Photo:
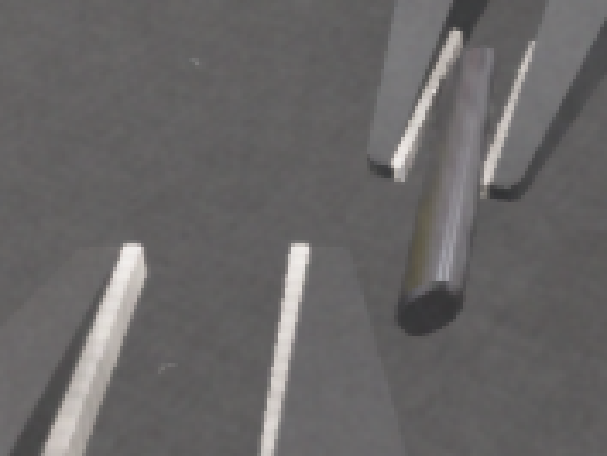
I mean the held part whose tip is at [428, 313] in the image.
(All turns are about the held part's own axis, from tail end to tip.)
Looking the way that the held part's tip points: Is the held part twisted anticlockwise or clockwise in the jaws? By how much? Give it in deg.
anticlockwise, 29 degrees
